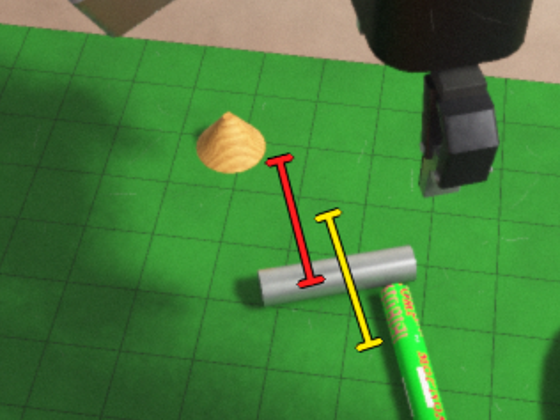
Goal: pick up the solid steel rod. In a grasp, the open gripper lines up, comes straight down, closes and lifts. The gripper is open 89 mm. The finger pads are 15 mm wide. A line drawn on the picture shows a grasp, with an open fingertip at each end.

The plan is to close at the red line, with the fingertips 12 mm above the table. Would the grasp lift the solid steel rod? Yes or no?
No
